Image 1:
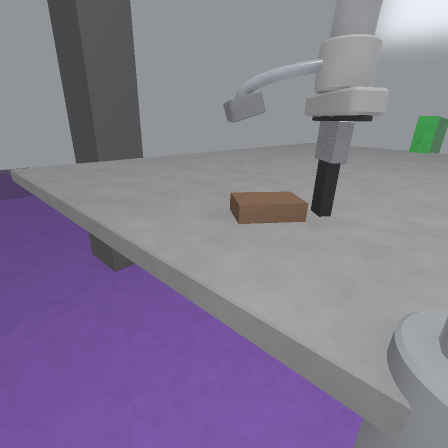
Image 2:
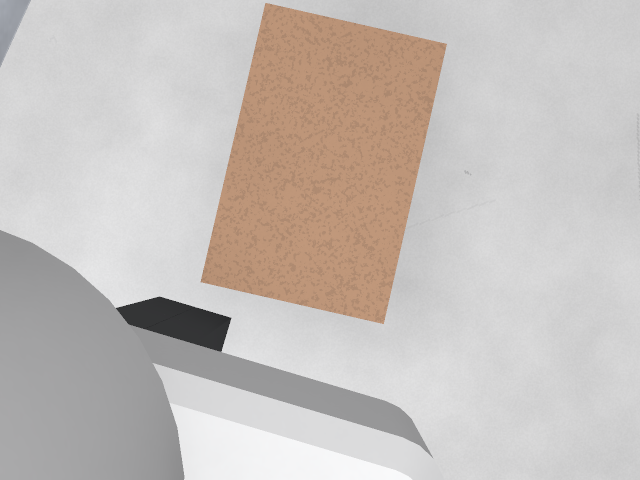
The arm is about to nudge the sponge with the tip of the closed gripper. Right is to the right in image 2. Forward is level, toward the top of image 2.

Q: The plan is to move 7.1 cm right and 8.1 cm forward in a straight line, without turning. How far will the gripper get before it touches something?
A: About 1.2 cm
